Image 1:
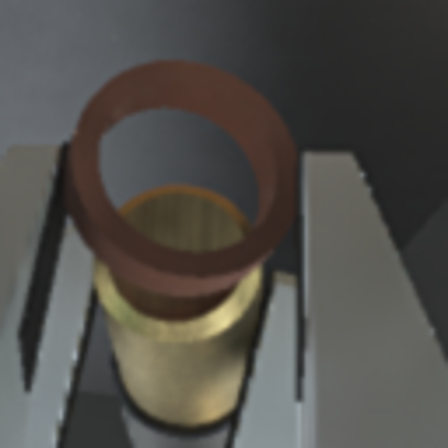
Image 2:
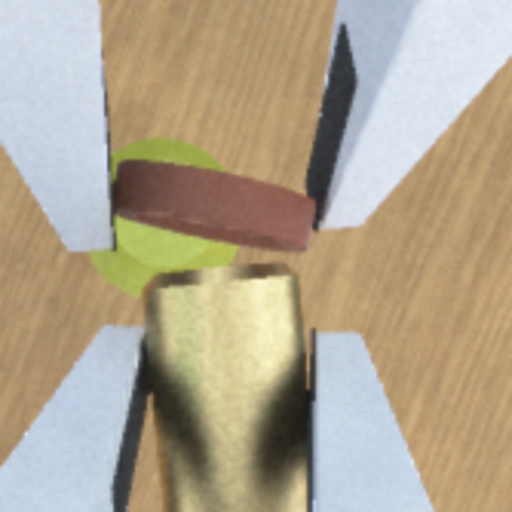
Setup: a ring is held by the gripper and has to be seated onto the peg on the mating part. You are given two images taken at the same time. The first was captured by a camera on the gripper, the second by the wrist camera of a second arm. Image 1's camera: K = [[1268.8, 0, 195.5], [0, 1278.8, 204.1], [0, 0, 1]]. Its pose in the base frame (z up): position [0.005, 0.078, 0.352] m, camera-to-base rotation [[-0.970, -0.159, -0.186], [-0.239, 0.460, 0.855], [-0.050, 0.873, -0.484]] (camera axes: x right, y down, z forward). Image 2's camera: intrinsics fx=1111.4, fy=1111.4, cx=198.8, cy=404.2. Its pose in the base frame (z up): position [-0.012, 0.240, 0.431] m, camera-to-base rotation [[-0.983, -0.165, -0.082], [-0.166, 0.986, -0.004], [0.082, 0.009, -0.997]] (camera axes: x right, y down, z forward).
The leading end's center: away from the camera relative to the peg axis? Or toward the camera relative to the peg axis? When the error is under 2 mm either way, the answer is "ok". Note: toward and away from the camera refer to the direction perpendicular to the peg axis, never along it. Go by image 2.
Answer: away

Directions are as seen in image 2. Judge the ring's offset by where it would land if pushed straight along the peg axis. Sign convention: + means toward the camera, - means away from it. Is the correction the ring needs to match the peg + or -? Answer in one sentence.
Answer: The correction is +.

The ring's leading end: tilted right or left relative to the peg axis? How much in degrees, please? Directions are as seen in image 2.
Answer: left, 16.8°

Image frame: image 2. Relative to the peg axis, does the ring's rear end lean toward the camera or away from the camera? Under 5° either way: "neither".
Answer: neither

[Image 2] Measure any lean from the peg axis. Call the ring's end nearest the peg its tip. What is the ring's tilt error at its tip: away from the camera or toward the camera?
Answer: The tip is off by 2.1° toward the camera.
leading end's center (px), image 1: (175, 187)
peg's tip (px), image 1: (176, 256)
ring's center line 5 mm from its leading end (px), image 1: (185, 171)
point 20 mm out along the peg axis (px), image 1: (168, 190)
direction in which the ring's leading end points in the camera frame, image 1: [-0.26, 0.39, 0.88]
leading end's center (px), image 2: (207, 232)
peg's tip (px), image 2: (218, 268)
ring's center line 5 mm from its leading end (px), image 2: (214, 197)
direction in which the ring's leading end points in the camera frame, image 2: [-0.20, 0.98, 0.07]
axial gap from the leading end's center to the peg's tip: 5.4 mm
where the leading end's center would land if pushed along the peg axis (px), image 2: (211, 269)
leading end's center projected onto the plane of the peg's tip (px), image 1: (177, 205)

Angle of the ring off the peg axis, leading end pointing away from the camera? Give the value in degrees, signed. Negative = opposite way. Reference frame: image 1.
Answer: 2.5

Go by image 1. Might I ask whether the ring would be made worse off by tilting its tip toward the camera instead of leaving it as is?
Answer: No

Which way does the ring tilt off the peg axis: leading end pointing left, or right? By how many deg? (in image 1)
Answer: left, 16.7°

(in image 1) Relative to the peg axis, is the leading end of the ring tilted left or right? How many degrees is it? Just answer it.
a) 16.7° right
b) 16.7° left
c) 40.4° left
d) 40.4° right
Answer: b
